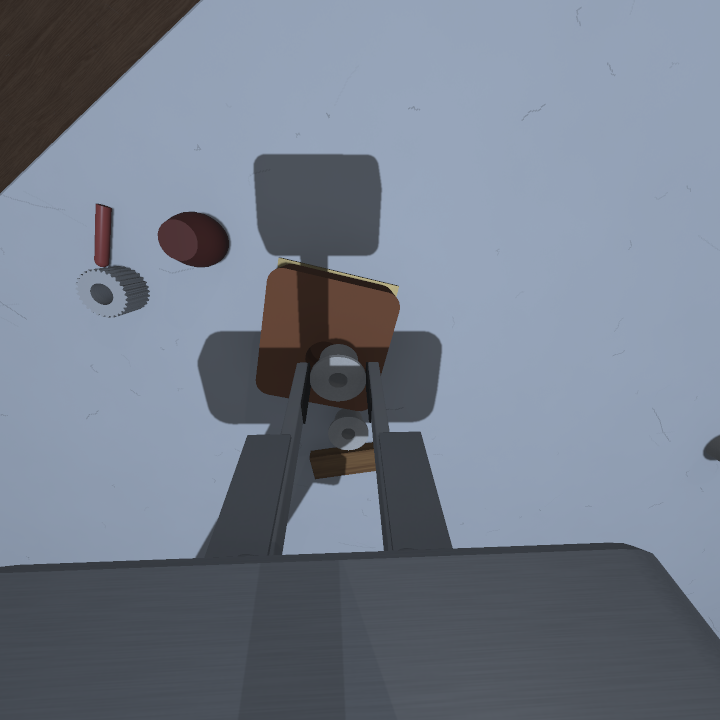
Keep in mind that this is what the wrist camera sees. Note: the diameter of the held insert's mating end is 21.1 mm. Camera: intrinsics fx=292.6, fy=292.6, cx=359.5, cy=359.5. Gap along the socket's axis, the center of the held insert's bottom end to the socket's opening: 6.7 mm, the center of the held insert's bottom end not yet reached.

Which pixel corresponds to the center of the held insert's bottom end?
[338, 360]
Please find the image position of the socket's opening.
[324, 359]
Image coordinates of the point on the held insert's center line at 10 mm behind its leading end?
[338, 371]
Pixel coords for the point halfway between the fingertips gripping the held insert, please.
[338, 371]
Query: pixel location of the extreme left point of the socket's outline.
[305, 356]
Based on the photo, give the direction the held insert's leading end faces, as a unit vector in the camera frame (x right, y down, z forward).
[-0.04, -0.57, 0.82]
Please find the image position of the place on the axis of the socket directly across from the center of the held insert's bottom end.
[323, 364]
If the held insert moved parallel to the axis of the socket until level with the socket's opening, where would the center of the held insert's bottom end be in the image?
[339, 355]
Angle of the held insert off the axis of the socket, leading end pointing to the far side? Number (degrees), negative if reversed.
-12
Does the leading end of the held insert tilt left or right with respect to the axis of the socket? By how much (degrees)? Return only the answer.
3° left
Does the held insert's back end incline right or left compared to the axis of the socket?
Right
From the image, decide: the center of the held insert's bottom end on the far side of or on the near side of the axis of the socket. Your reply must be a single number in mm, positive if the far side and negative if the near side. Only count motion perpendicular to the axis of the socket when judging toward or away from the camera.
-3.8
